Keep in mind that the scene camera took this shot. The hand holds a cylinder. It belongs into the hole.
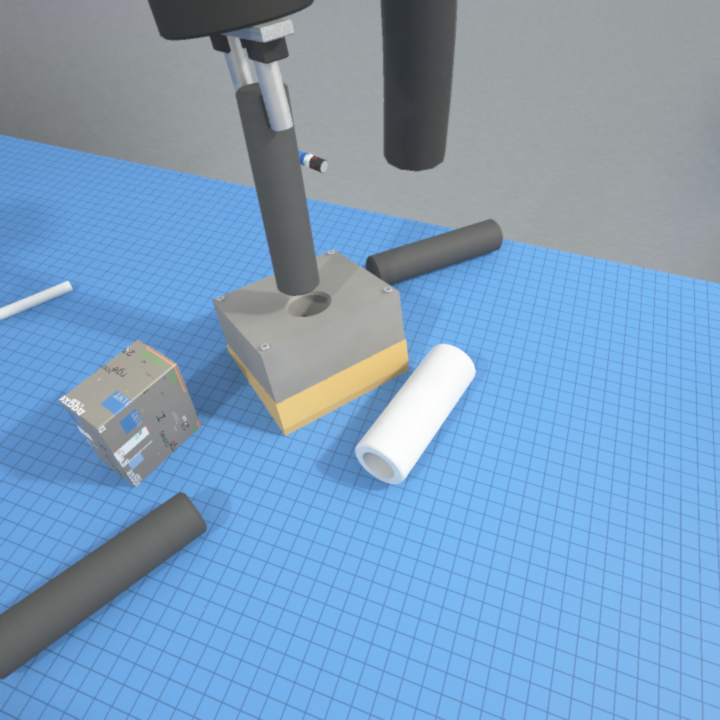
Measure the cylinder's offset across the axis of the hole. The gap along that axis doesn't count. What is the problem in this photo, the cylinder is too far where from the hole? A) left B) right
A
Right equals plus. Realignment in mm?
3.3 mm
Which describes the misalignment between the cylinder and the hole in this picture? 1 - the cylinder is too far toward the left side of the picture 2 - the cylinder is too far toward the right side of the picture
1
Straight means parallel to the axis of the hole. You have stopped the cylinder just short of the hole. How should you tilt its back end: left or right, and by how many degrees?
Left, 2°
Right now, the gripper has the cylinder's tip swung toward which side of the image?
Left
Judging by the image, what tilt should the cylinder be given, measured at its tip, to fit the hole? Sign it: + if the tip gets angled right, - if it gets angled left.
2°
